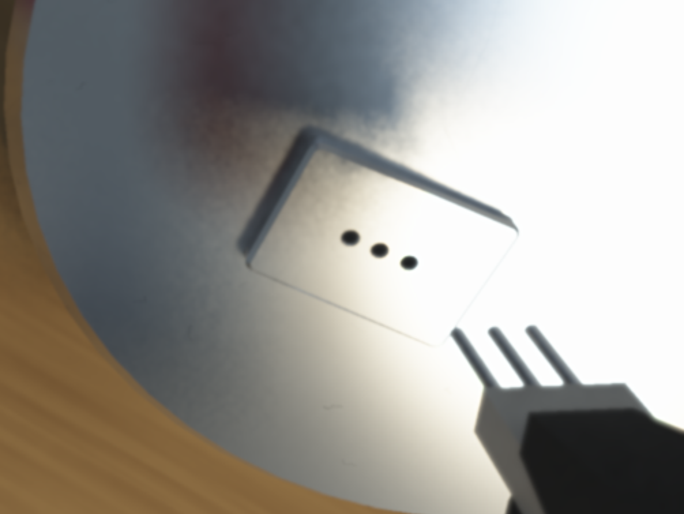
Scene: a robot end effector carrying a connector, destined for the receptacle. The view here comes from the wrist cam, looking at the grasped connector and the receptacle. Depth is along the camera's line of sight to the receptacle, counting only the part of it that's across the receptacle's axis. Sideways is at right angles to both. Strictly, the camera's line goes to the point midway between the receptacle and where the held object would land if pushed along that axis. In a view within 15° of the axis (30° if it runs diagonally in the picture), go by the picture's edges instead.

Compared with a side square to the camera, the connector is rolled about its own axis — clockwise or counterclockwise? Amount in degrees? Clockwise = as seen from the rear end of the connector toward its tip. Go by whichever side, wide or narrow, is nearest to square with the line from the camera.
36 degrees clockwise
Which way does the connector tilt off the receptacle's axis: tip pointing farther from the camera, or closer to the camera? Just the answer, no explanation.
Closer
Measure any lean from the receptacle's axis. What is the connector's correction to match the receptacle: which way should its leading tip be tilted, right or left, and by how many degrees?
Right, 5 degrees
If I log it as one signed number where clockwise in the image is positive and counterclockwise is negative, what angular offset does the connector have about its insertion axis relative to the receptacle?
-24°
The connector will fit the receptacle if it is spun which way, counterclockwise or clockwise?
clockwise
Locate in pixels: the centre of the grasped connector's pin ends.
(493, 330)
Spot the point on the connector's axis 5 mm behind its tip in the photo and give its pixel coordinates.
(532, 384)
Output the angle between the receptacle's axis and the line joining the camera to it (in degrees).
33
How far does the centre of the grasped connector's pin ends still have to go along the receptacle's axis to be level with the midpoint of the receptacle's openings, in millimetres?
10 mm
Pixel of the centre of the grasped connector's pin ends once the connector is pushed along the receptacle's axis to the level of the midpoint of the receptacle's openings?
(448, 252)
